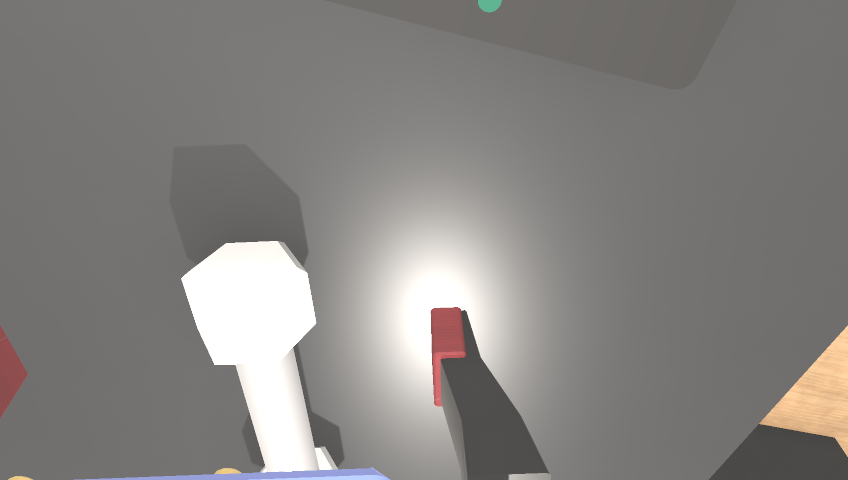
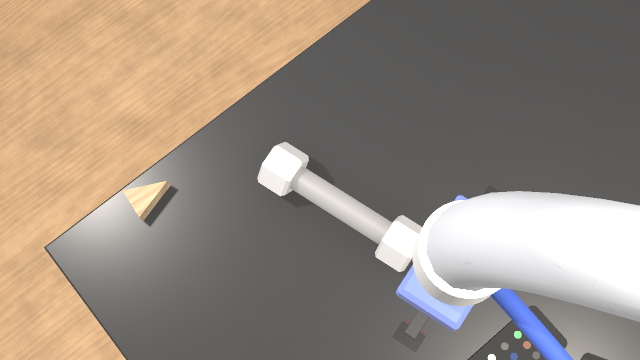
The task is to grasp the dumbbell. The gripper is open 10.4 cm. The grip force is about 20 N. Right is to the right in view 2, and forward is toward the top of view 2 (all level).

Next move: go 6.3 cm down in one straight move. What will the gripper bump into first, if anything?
Nothing
